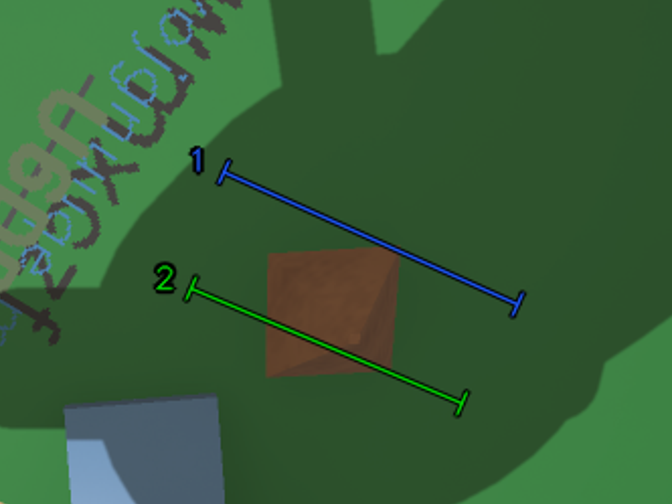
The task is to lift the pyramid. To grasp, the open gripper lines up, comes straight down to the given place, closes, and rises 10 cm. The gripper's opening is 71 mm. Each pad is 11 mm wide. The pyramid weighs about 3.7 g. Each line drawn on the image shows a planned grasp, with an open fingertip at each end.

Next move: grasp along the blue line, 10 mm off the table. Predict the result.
The fingers miss it, and close on air.
